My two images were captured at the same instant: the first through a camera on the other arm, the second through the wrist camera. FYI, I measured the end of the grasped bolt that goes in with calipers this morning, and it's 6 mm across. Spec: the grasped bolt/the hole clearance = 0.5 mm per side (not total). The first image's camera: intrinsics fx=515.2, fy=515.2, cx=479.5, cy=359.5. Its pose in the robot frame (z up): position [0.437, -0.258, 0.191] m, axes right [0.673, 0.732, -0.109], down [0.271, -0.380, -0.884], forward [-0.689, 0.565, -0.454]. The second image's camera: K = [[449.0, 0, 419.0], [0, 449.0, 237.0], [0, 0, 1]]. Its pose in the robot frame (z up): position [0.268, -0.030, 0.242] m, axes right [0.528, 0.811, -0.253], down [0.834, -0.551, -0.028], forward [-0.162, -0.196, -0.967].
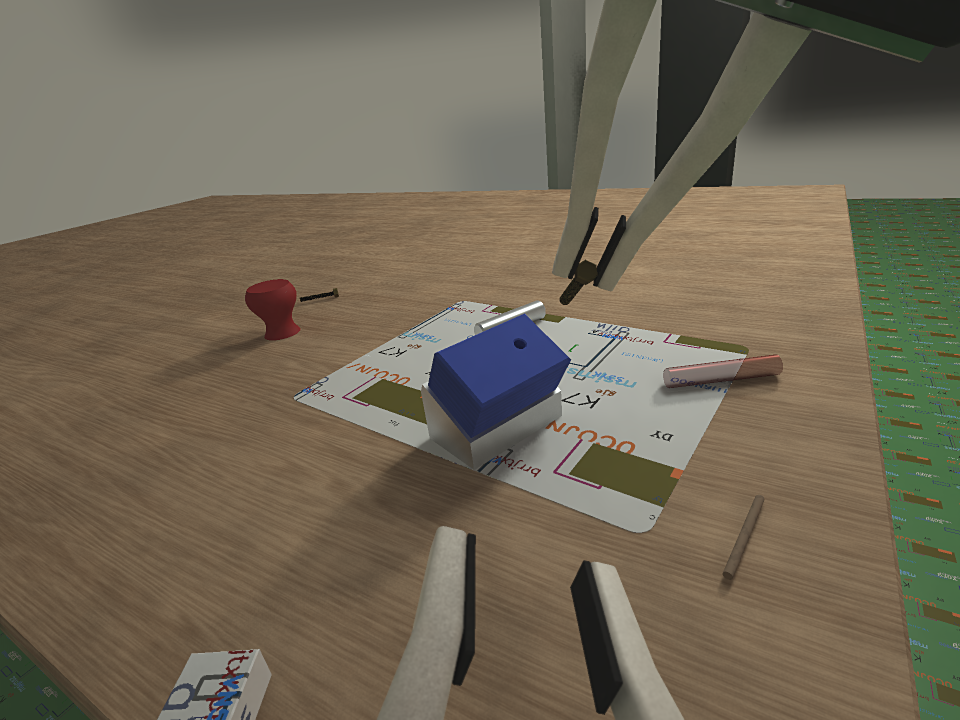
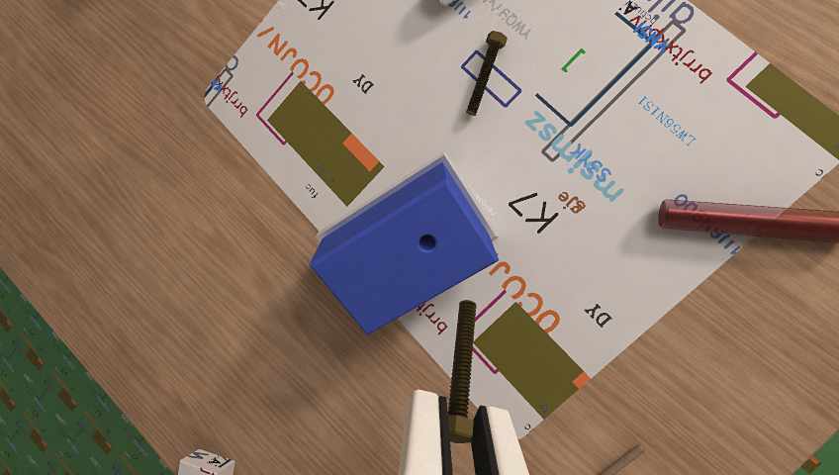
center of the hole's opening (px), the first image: (520, 343)
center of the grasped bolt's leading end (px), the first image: (564, 300)
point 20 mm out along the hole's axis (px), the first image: (529, 319)
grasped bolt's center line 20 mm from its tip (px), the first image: (574, 287)
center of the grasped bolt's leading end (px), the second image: (467, 304)
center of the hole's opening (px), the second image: (427, 243)
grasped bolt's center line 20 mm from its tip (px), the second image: (462, 359)
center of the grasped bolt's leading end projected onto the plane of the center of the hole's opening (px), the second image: (457, 253)
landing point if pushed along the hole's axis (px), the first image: (542, 351)
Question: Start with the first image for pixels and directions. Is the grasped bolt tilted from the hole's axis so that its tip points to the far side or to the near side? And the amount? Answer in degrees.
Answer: 30 degrees to the far side
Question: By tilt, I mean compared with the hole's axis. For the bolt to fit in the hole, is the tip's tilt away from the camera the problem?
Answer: Yes
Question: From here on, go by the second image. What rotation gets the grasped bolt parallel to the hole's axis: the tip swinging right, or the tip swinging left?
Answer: left
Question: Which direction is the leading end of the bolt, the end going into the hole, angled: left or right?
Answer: right
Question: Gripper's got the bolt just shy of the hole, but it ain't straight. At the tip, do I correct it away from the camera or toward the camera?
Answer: Away
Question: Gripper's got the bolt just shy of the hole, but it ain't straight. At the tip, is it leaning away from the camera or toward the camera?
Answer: Toward
